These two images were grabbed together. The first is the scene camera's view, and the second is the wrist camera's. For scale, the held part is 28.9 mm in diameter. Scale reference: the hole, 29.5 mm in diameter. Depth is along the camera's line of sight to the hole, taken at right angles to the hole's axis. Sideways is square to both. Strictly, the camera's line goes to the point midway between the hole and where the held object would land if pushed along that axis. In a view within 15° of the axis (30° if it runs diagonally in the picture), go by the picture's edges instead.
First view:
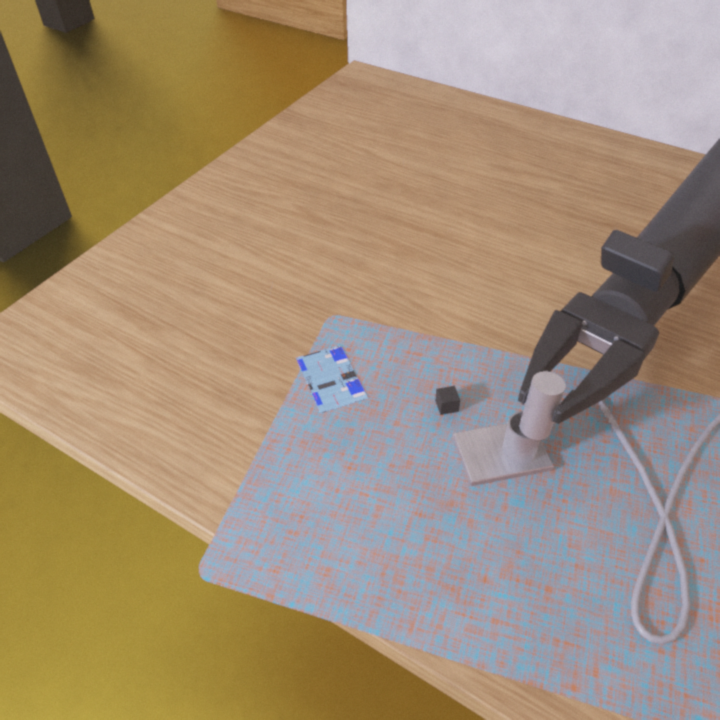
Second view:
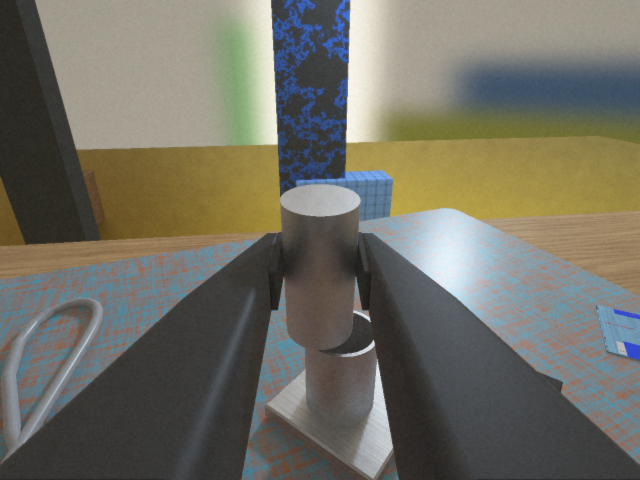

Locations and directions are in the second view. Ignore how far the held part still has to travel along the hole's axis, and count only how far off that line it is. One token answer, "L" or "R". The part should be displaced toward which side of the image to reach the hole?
R
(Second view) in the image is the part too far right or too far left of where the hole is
too far left
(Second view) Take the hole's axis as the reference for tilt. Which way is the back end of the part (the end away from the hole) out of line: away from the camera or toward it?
Toward it
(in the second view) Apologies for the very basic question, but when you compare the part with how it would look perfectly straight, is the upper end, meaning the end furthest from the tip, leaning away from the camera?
No
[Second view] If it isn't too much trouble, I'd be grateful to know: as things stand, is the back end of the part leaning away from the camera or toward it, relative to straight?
Toward
